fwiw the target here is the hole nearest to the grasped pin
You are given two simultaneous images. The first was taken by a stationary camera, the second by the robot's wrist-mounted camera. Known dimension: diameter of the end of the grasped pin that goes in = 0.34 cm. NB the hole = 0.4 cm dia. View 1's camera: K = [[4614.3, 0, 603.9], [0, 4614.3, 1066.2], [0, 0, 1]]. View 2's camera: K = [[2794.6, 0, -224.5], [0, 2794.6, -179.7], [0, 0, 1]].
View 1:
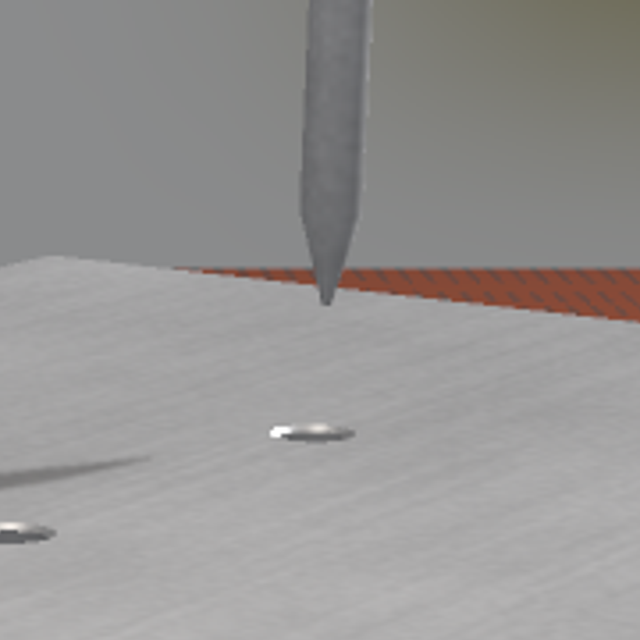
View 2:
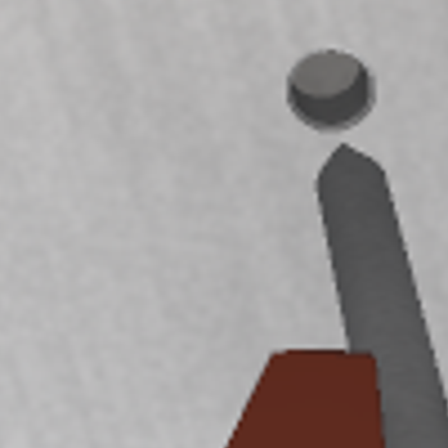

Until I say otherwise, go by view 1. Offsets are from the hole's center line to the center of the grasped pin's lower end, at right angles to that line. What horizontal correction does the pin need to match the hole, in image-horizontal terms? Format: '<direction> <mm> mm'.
left 0.7 mm
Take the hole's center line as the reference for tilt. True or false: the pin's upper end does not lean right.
false
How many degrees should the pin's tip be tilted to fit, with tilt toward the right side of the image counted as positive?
2.1°
